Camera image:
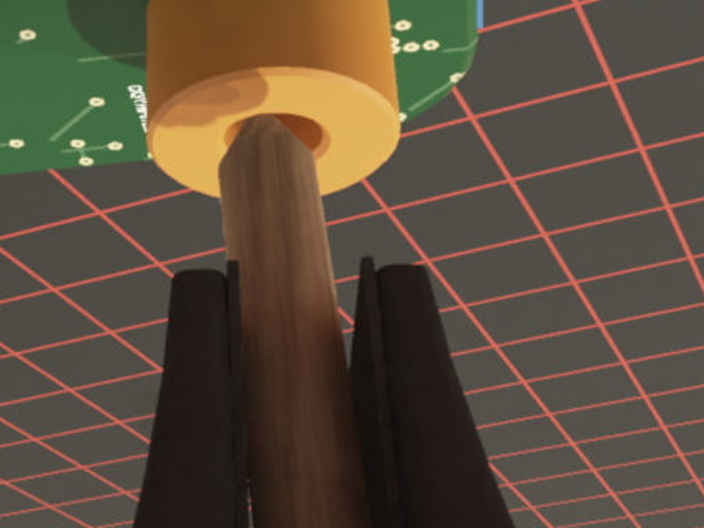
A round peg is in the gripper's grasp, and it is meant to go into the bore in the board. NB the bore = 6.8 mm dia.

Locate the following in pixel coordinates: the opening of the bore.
(273, 143)
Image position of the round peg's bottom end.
(261, 124)
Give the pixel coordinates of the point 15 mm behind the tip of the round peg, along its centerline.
(285, 318)
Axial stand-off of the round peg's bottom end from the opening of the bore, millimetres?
1.7 mm
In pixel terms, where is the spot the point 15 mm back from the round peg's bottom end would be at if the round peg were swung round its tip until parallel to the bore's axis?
(270, 341)
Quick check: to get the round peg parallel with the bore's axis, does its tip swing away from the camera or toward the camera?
Toward
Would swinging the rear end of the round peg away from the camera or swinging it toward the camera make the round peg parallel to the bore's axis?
Away
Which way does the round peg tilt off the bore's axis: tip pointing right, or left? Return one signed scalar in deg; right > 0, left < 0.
-3.6
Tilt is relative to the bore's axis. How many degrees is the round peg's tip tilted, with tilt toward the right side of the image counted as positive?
-3.6°
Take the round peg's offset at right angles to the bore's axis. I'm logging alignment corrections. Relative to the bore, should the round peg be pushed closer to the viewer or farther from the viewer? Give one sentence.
It should be pushed farther from the viewer.
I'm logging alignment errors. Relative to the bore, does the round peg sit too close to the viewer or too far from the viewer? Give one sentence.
It sits too close to the viewer.
